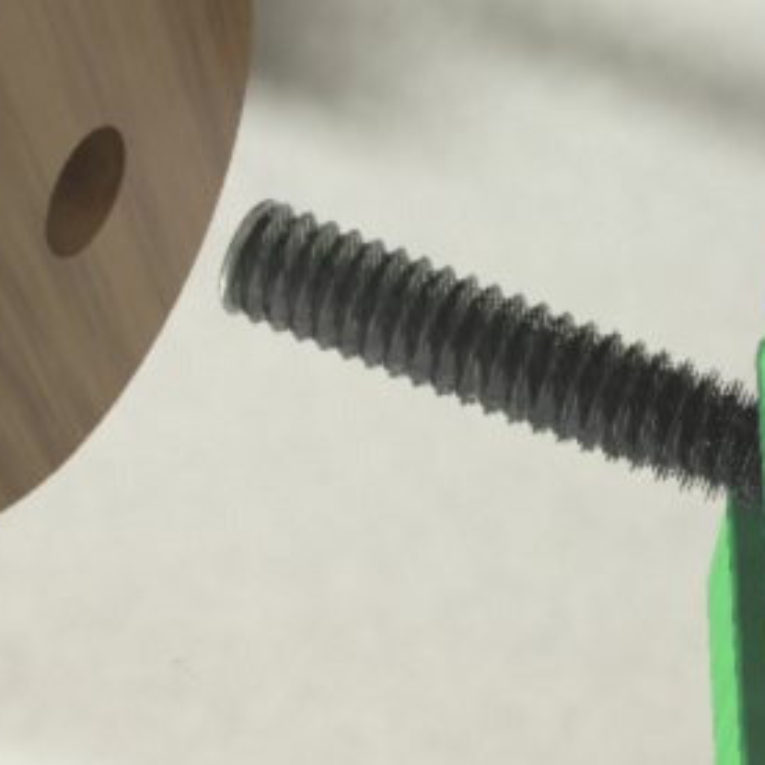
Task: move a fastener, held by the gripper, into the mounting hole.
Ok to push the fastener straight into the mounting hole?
Yes. It's lined up and straight, so slide it straight in.
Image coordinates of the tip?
x=246, y=253
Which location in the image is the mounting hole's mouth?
x=86, y=192
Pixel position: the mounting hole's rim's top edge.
x=114, y=126
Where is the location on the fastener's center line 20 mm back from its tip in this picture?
x=634, y=404
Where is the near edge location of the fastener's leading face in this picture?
x=227, y=246
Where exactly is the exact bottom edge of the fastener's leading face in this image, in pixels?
x=223, y=310
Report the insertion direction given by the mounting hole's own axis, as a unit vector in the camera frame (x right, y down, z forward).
[-0.93, -0.34, 0.17]
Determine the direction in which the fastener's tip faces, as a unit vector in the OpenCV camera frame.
[-0.93, -0.34, 0.16]
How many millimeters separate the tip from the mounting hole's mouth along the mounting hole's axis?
8.7 mm
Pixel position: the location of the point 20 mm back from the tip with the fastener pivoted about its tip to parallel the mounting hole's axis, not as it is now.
x=635, y=403
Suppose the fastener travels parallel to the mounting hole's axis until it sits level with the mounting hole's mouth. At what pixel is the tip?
x=87, y=192
